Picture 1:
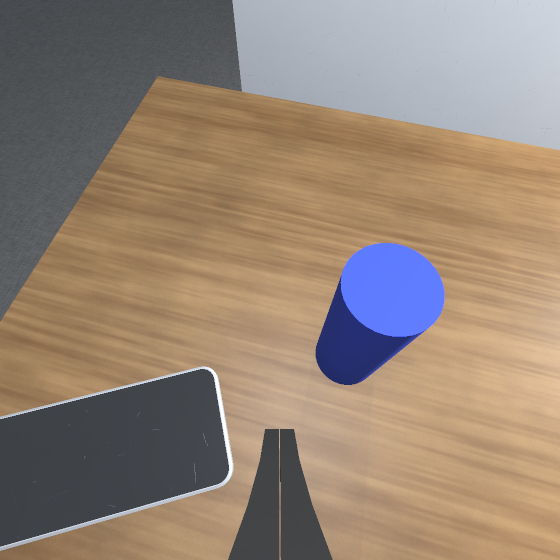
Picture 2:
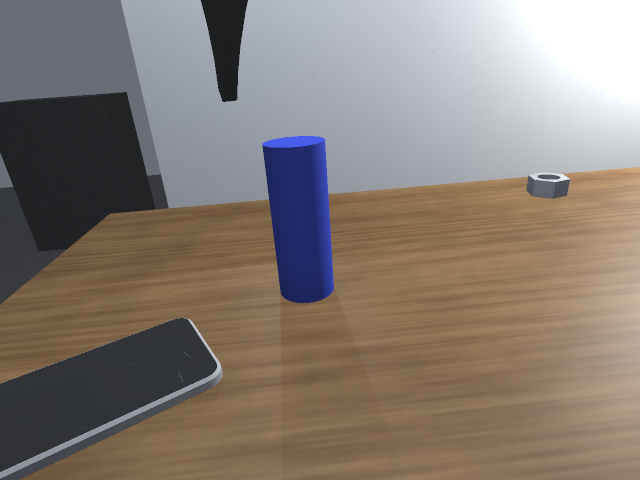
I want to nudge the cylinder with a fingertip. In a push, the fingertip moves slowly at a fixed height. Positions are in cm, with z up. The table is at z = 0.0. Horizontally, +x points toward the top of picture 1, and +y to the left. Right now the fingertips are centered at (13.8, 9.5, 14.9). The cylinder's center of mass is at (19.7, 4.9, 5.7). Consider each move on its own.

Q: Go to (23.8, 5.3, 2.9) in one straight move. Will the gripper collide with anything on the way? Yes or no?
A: Yes

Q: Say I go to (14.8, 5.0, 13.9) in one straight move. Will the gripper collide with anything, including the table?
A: No
